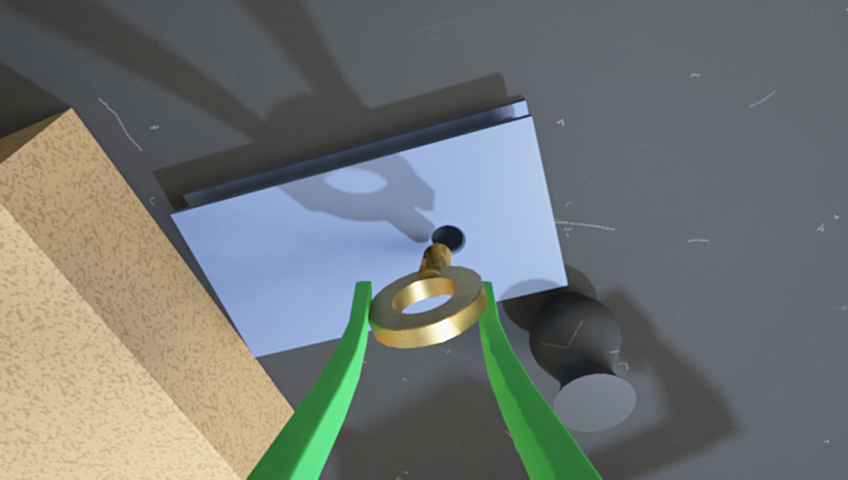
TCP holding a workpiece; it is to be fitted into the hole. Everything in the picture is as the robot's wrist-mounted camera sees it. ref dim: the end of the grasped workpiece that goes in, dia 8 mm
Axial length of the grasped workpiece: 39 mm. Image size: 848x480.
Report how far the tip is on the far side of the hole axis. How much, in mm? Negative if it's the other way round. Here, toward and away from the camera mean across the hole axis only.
1
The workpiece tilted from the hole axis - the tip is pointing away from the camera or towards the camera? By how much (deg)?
8 degrees away
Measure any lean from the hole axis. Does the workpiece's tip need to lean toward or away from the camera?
It needs to lean toward the camera.
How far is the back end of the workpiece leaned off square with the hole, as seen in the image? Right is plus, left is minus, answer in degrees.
-7°
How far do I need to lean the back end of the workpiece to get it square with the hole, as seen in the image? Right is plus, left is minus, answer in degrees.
7°
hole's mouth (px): [447, 240]
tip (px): [437, 256]
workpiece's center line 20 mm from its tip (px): [429, 293]
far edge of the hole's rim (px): [448, 253]
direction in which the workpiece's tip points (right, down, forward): [0.12, -0.42, 0.90]
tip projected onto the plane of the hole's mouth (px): [437, 242]
